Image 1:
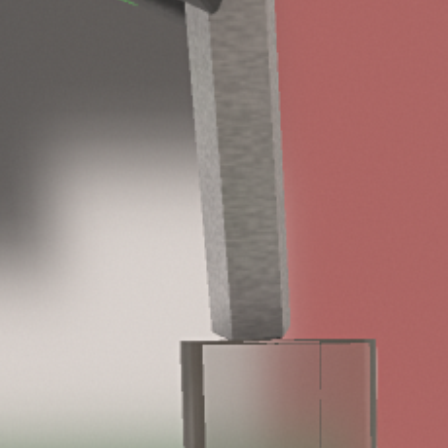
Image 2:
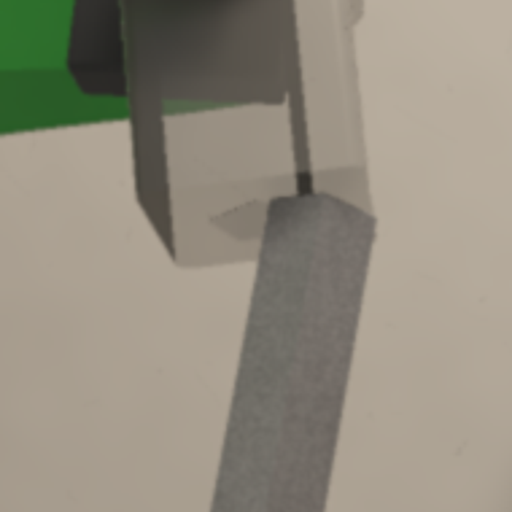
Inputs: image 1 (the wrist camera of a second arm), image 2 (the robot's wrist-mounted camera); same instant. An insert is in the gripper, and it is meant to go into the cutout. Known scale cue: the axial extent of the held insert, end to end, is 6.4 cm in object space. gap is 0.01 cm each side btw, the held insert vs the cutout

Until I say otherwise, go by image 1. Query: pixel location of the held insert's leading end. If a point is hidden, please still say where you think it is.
(253, 333)
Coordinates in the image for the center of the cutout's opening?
(282, 342)
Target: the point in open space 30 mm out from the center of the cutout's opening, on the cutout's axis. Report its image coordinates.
(277, 130)
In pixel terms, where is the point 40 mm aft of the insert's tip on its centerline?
(234, 49)
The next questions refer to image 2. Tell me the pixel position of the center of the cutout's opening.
(264, 221)
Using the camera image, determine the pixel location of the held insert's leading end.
(323, 212)
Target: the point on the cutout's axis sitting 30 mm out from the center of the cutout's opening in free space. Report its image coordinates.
(287, 467)
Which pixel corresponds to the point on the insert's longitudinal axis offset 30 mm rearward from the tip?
(277, 464)
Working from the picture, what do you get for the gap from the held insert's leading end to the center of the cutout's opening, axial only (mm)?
1.6 mm
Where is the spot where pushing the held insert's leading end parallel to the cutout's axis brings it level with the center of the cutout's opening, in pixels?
(322, 199)
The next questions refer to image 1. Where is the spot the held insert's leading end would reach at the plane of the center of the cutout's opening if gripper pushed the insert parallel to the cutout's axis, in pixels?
(253, 343)
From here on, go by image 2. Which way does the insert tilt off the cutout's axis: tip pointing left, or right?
right
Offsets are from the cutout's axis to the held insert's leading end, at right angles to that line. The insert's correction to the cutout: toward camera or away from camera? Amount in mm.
Away from camera, 5.4 mm.
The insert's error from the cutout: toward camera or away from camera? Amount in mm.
Toward camera, 5.4 mm.
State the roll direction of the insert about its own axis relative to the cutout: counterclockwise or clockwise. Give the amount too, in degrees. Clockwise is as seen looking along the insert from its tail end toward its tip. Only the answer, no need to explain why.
clockwise, 6°
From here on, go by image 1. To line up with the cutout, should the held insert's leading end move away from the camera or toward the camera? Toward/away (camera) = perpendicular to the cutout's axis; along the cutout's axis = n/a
toward
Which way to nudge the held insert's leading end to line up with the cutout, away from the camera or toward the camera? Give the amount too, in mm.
toward, 7.8 mm
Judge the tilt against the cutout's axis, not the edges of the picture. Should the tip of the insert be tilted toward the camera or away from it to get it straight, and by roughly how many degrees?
Toward the camera, 15°
